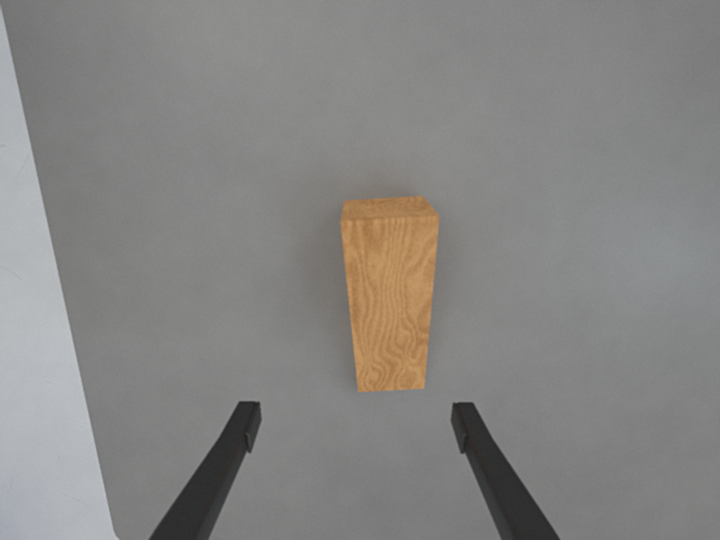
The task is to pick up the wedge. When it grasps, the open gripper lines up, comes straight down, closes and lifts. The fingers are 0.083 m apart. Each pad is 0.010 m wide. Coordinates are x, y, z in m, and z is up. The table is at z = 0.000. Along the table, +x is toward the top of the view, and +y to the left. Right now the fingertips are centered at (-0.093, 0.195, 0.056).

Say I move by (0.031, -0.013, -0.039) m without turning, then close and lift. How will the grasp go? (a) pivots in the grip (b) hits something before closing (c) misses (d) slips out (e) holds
e

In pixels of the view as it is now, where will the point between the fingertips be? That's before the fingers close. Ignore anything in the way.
(383, 307)

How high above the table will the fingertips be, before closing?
0.017 m
